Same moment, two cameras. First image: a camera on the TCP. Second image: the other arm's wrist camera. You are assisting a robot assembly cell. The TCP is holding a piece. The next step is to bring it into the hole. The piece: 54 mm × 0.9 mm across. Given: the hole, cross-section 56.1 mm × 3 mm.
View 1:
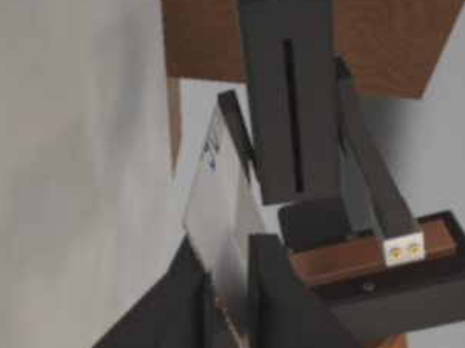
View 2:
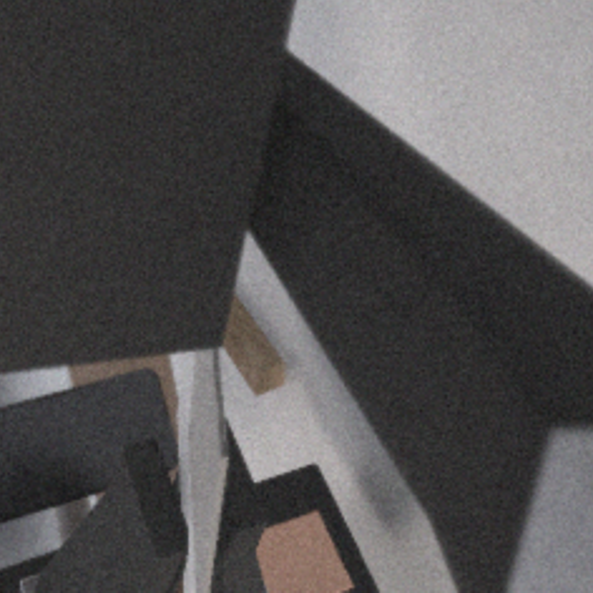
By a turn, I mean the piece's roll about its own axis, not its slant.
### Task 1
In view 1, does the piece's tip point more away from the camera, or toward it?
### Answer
Away
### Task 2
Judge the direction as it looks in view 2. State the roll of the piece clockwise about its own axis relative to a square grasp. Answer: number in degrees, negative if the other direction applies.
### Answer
21
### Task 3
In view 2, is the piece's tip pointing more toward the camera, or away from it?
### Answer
Toward
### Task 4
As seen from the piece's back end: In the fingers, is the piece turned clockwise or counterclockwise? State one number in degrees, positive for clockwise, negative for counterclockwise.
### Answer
-21
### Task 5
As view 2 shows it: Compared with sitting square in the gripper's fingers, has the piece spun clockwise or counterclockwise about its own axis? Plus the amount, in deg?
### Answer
21 degrees clockwise
